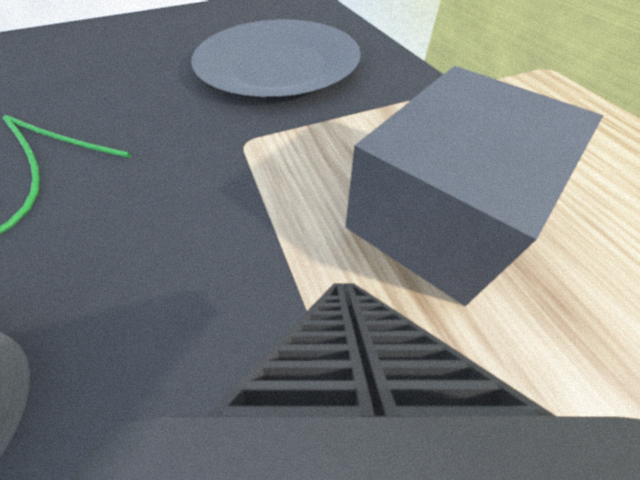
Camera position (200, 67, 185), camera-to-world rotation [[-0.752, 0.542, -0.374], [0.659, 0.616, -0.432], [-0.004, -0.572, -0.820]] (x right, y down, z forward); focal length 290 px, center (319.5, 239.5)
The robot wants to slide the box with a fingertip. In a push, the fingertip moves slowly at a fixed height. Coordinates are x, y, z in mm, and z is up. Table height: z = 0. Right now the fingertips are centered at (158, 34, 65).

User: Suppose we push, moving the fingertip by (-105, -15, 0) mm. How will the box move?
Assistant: It slides along with almost no turn.

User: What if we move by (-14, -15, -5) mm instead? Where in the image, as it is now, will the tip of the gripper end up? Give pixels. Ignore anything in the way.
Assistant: (342, 264)

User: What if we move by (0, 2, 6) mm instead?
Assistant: (348, 296)

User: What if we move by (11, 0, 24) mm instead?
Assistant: (325, 290)

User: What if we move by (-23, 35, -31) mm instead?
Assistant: (420, 343)

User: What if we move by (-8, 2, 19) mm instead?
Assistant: (364, 267)

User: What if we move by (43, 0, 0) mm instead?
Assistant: (263, 367)

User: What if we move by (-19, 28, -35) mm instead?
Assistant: (403, 340)

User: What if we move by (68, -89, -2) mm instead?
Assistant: (118, 258)
